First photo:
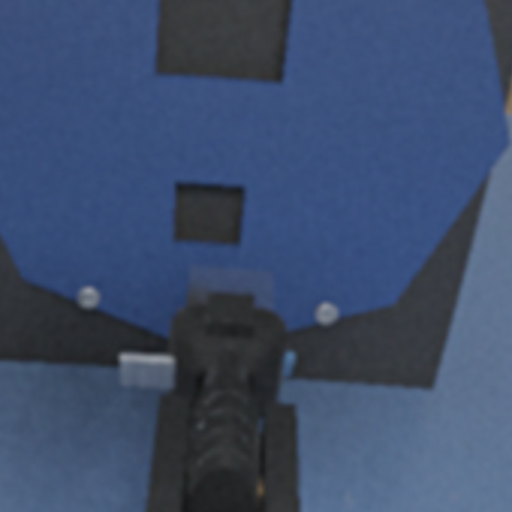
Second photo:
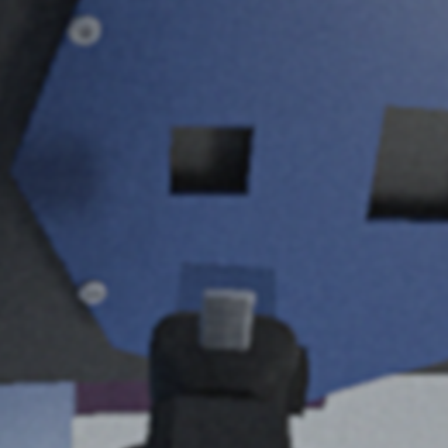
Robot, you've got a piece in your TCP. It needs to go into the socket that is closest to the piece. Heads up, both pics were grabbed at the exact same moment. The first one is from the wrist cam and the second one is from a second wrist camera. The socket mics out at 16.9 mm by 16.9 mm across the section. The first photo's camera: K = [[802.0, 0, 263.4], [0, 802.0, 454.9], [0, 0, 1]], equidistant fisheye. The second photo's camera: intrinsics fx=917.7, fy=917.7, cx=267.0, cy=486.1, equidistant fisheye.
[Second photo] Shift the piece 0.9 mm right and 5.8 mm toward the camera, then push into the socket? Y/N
No. Tilt the piece's back end 7° right, pivoting on its tip. Then make that move, and slide it straight in.
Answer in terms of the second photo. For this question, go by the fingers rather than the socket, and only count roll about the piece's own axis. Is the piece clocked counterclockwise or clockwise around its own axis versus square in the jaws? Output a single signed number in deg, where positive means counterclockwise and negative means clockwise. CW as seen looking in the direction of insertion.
0
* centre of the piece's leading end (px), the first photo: (229, 298)
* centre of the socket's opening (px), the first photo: (208, 215)
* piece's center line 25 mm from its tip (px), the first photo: (225, 383)
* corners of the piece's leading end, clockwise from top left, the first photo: (193, 265), (270, 270), (262, 329), (189, 324)
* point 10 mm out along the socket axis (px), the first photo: (206, 233)
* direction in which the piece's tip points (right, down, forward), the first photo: [-0.01, -0.75, 0.66]
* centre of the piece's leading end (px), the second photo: (225, 300)
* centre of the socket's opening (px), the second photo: (210, 161)
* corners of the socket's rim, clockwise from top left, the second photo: (170, 125), (255, 126), (248, 196), (168, 196)
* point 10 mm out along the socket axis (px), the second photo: (214, 186)
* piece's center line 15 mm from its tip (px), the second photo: (223, 356)
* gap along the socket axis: 39.5 mm
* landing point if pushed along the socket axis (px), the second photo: (209, 186)
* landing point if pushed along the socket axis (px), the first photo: (232, 216)
